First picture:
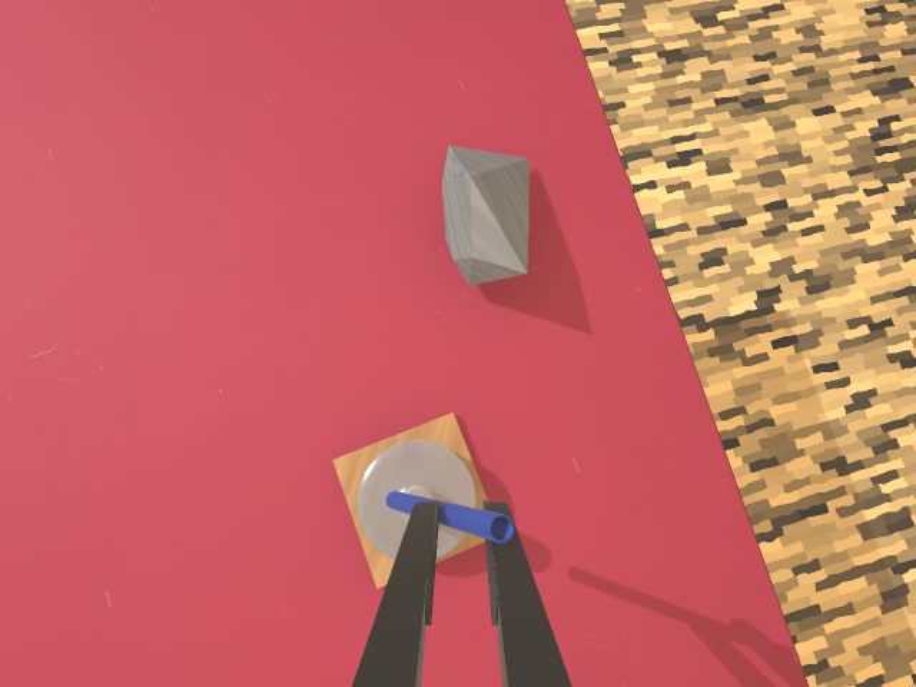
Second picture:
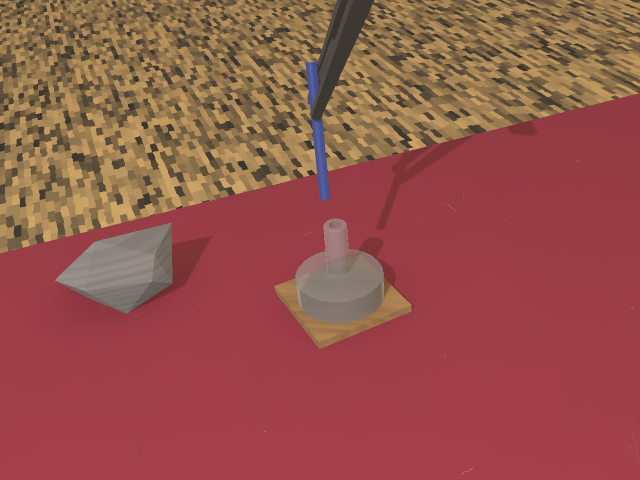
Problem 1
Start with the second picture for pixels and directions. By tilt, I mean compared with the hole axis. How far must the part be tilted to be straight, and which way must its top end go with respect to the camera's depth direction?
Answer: 20 degrees, top end toward the camera
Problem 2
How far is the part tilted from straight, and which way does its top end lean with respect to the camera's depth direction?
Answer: 20 degrees, top end away from the camera
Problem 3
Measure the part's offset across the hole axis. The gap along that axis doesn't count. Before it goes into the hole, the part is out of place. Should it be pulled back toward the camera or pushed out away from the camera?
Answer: Pushed out
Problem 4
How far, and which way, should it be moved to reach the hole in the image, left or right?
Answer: 4.3 mm right
